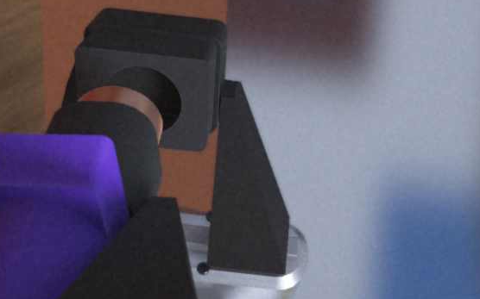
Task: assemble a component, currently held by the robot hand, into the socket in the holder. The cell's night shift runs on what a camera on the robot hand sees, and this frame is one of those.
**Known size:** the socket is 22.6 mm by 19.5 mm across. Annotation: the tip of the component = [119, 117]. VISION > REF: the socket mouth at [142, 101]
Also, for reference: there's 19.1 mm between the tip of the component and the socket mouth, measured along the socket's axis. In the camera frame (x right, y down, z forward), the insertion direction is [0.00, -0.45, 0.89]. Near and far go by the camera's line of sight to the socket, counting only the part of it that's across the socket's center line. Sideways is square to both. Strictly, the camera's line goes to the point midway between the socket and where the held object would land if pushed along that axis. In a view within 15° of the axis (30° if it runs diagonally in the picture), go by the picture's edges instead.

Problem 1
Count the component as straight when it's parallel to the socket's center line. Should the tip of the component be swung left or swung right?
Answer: It should be swung right.

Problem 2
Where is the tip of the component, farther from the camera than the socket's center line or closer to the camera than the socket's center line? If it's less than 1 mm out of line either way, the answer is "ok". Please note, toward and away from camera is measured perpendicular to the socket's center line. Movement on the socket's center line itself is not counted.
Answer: closer

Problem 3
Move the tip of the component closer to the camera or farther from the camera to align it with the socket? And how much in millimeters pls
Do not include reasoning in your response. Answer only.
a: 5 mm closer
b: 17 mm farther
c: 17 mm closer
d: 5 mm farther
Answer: d

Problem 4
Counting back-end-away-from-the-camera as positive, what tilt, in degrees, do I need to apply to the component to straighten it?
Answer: -10 degrees

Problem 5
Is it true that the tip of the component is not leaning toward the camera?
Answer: No

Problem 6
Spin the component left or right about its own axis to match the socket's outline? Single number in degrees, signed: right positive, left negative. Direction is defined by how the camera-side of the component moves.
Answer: 5

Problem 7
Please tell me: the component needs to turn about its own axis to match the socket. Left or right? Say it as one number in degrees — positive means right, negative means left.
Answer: 5

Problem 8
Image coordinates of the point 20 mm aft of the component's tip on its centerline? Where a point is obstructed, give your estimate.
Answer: [96, 186]

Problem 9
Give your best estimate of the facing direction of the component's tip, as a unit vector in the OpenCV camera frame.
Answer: [-0.01, -0.63, 0.78]

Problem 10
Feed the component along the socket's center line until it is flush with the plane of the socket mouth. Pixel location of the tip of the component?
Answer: [140, 79]

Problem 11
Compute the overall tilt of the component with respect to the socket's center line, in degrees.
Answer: 12
